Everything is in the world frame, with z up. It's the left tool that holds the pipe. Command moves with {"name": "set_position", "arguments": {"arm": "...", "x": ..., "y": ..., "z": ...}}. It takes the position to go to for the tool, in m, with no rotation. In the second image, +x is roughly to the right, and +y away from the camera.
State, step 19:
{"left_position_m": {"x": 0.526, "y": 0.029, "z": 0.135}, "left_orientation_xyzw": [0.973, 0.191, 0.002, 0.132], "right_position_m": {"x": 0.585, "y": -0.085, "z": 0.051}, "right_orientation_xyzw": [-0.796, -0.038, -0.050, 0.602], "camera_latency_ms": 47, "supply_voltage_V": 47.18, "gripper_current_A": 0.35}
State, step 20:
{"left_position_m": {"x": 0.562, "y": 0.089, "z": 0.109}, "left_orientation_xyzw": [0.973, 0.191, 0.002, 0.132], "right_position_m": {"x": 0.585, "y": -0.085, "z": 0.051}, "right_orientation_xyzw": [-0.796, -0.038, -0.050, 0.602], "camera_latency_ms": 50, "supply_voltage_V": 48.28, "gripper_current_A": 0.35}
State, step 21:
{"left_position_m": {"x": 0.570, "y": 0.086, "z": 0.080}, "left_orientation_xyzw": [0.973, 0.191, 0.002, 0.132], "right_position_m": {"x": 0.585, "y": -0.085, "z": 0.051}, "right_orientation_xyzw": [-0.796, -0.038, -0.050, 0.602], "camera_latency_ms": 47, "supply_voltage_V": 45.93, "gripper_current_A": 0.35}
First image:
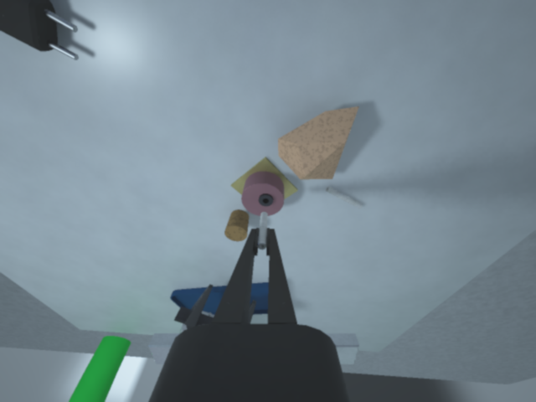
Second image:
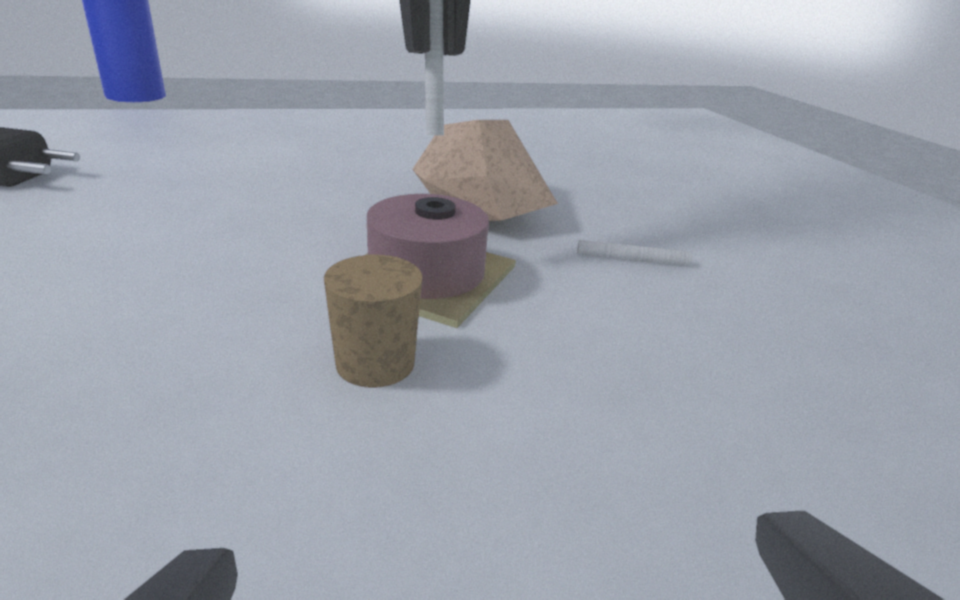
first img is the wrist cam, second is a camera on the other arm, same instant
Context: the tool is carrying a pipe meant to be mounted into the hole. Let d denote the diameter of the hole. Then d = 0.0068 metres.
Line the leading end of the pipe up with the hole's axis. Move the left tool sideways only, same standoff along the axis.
{"name": "set_position", "arguments": {"arm": "left", "x": 0.571, "y": 0.082, "z": 0.080}}
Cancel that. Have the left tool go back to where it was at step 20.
{"name": "set_position", "arguments": {"arm": "left", "x": 0.562, "y": 0.089, "z": 0.109}}
